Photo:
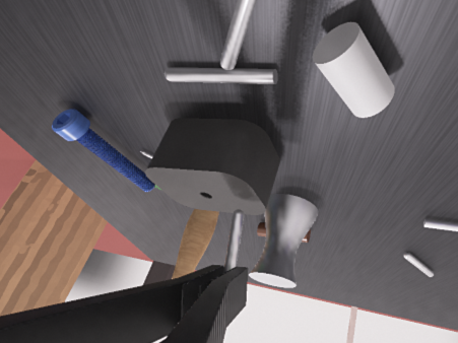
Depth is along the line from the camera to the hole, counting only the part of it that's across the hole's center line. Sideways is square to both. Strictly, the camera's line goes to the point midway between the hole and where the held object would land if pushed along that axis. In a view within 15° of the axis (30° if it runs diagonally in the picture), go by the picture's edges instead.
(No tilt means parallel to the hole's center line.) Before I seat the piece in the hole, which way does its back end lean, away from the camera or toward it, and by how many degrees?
Away from the camera, by 16 degrees.
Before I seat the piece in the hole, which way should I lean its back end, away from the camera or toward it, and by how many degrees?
Toward the camera, by 16 degrees.
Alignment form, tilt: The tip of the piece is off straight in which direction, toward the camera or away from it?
The tip is off straight by 16° toward the camera.
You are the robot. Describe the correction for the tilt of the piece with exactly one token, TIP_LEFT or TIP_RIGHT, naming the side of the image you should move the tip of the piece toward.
TIP_RIGHT
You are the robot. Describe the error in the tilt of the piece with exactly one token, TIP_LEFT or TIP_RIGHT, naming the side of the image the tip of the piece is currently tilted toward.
TIP_LEFT
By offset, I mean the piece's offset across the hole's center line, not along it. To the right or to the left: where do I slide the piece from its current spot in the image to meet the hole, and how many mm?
To the left, 17.5 mm
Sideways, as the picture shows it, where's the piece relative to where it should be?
Too far right
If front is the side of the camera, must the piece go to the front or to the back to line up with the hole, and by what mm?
To the back, 11.2 mm.
